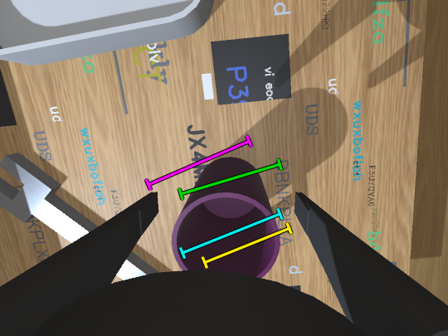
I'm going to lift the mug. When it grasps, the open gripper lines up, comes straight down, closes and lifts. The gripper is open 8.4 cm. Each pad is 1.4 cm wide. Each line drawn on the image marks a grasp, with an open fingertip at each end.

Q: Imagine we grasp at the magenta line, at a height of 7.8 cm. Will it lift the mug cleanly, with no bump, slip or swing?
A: No
